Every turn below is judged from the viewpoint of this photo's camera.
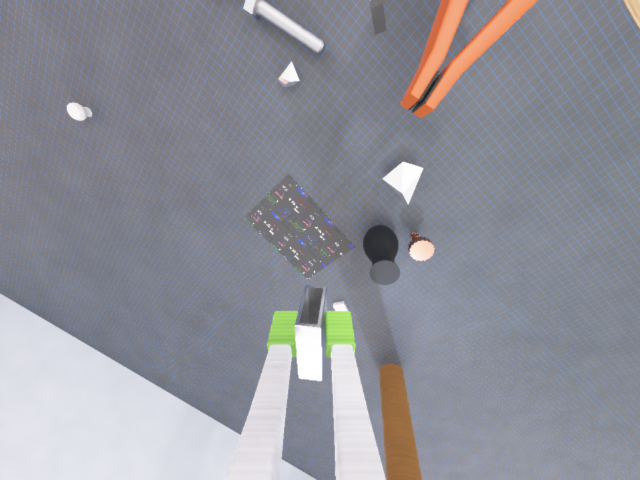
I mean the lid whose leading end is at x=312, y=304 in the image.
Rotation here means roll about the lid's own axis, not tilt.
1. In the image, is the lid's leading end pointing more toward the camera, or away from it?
toward

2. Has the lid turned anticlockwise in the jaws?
no

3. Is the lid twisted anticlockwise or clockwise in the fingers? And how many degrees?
7 degrees clockwise
